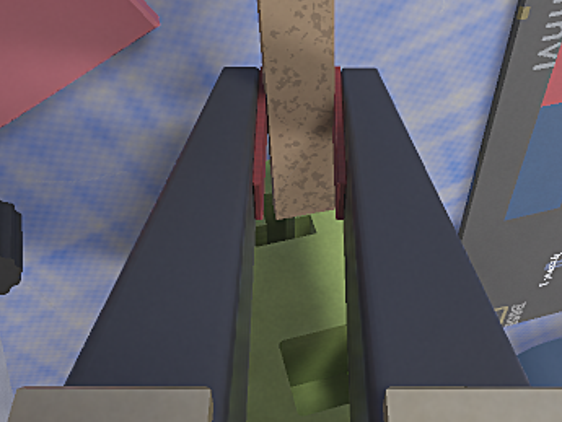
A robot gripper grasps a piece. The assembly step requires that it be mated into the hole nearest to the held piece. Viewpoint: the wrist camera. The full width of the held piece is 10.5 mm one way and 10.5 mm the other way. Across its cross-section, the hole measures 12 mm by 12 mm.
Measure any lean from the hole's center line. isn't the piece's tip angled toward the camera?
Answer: yes
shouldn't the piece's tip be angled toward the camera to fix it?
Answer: no
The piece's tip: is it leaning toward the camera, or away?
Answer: toward
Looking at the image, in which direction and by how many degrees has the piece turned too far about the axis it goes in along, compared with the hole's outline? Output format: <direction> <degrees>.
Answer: clockwise 4
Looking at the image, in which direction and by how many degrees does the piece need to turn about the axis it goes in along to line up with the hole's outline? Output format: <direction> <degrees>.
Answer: counterclockwise 4
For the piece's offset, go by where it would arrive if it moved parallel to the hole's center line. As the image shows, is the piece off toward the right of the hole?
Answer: Yes
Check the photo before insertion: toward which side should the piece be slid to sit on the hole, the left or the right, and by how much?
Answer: The left, 4.0 mm
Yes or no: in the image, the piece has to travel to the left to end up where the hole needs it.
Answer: Yes
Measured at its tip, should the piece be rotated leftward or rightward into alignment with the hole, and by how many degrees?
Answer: Leftward, 2°
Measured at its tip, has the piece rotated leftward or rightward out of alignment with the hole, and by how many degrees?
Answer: Rightward, 2°
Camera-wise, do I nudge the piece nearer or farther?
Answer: farther
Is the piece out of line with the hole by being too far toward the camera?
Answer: Yes
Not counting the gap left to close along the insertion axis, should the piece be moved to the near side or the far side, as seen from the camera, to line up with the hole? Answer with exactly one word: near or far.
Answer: far
